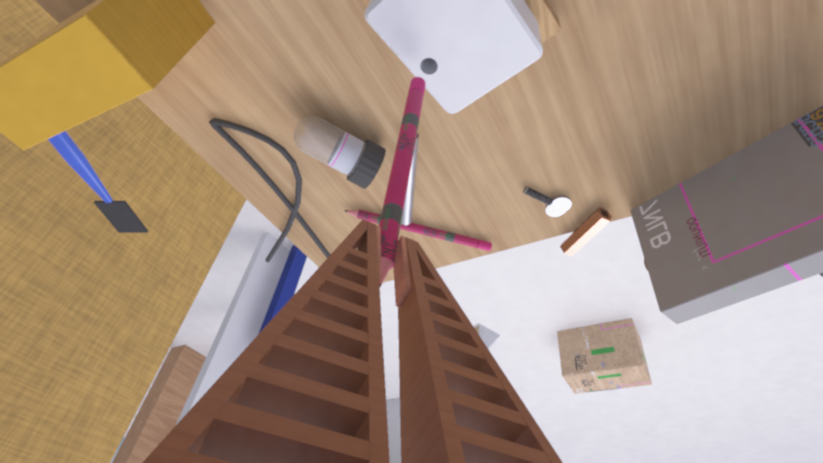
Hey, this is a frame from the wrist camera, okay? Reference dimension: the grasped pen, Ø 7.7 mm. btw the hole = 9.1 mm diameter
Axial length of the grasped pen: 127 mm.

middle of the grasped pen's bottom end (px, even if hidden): (418, 82)
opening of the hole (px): (429, 66)
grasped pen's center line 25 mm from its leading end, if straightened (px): (412, 110)
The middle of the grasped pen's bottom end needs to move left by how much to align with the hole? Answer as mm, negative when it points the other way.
-3.8
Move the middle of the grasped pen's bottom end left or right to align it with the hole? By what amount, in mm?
3.8 mm right
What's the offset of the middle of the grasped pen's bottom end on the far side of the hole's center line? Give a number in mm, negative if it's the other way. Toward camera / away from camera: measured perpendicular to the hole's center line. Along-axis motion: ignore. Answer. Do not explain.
3.3
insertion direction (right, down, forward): [0.11, -0.73, 0.68]
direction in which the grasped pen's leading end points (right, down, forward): [0.11, -0.73, 0.68]
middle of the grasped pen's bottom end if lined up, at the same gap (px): (426, 78)
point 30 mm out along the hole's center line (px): (423, 97)
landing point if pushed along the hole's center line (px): (420, 70)
